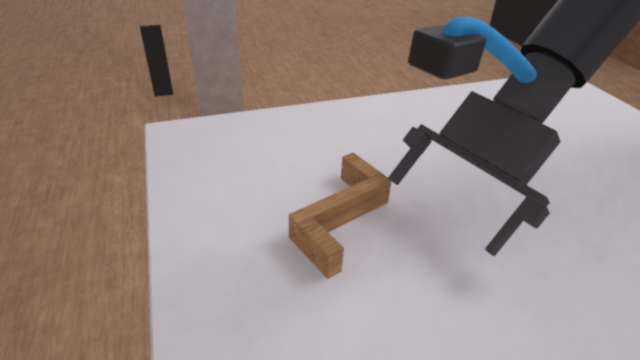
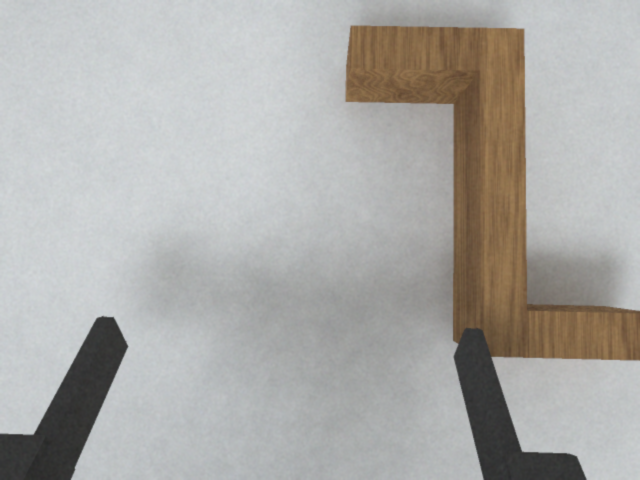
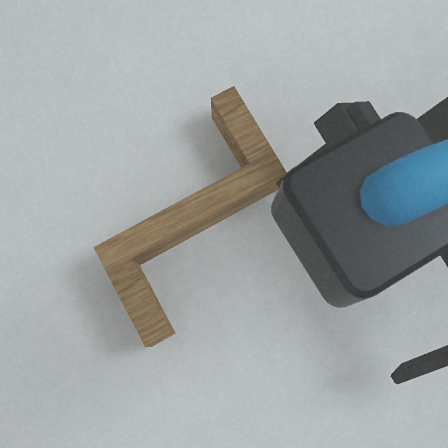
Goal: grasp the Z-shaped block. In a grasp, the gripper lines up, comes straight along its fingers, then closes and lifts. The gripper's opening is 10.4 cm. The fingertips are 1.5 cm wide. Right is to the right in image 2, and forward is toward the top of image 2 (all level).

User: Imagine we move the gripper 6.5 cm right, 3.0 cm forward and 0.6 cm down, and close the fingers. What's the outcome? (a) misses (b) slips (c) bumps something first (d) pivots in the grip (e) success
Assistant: e
